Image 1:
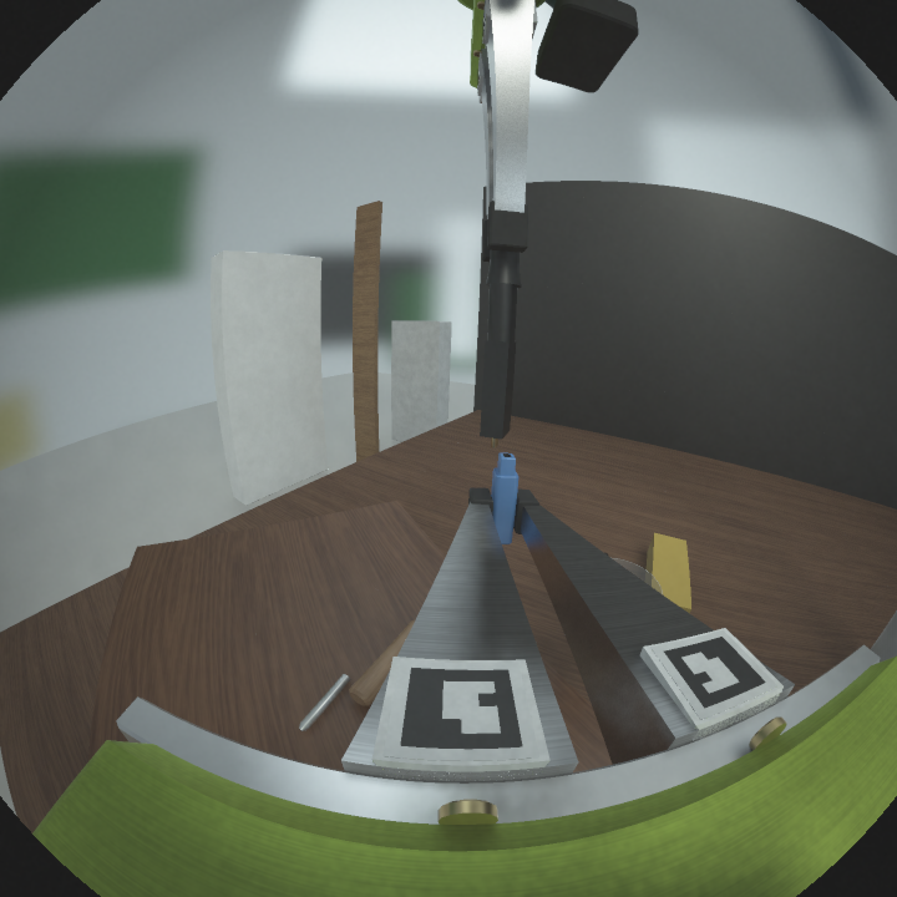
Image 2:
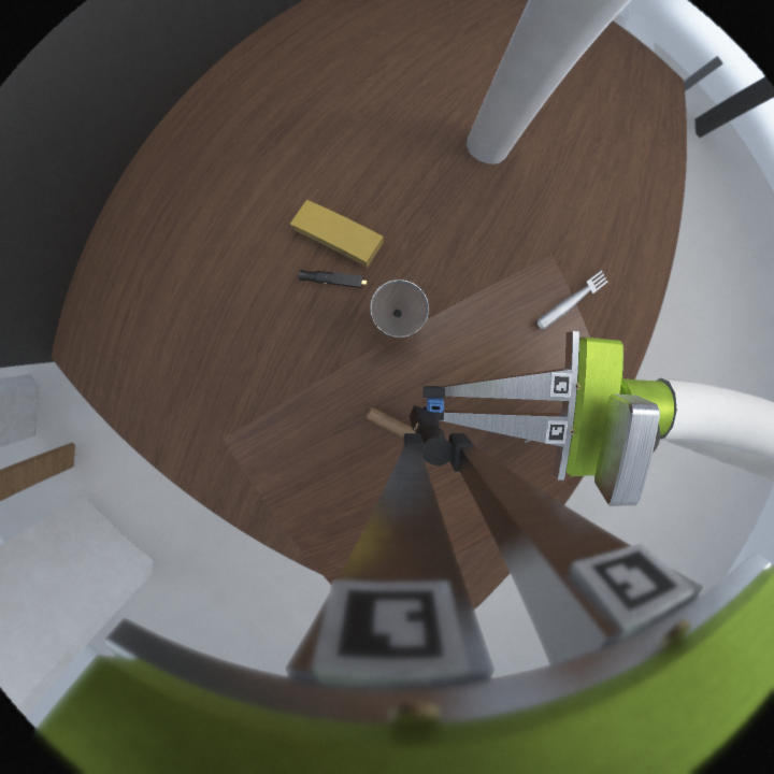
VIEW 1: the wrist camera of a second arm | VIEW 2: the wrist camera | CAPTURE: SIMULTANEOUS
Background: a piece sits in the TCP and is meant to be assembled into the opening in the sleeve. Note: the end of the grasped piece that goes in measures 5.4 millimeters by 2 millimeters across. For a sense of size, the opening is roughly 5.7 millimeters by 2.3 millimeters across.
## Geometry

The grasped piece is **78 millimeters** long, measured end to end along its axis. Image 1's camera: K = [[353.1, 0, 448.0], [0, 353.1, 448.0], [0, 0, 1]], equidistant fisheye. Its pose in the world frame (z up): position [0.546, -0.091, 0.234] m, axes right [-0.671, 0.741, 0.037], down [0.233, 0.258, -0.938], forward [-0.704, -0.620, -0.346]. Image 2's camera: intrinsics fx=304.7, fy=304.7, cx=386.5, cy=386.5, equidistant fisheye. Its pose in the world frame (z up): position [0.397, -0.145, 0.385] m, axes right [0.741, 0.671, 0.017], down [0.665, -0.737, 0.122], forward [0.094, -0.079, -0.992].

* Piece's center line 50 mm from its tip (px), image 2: (429, 433)

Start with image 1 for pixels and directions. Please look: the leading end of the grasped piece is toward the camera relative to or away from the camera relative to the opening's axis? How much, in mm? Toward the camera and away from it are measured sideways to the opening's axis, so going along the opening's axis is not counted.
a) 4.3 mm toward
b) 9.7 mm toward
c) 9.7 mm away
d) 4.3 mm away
c

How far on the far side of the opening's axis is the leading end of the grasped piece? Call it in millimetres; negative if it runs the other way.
9.7
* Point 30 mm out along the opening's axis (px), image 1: (512, 366)
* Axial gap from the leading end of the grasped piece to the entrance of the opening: 1.0 mm
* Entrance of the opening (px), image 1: (507, 455)
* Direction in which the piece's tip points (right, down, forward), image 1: [-0.04, 0.95, 0.32]
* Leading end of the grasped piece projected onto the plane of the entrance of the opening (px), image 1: (494, 448)
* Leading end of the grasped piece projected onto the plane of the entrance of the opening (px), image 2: (419, 412)

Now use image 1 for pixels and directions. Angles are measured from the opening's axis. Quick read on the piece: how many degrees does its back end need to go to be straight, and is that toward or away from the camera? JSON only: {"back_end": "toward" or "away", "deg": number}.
{"back_end": "away", "deg": 7}

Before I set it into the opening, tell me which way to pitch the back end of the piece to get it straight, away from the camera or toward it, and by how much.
Away from the camera by 7°
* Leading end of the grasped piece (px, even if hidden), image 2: (419, 412)

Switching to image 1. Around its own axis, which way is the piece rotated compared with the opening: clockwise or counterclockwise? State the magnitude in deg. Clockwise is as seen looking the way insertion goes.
Unclear from this view: probably between 34 degrees clockwise and 2 degrees clockwise. A closer look or another angle would help.

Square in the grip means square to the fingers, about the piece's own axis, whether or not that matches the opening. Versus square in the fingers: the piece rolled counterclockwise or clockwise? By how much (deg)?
Can't tell exactly from this view: somewhere between 26 degrees clockwise and 6 degrees counterclockwise. A closer look or another angle would help.
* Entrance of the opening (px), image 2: (435, 408)

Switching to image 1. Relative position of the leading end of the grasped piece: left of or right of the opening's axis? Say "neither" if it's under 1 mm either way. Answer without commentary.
Left

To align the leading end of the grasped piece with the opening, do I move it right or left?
Right
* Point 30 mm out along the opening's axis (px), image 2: (437, 417)
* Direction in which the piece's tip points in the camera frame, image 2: [0.01, -0.12, 0.99]
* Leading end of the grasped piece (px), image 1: (494, 446)
